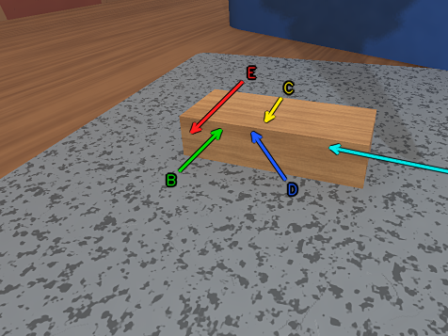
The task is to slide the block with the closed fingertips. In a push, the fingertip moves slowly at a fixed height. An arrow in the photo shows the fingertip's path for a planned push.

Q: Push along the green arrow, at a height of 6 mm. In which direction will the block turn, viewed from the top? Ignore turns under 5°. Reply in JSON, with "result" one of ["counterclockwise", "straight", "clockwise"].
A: {"result": "clockwise"}
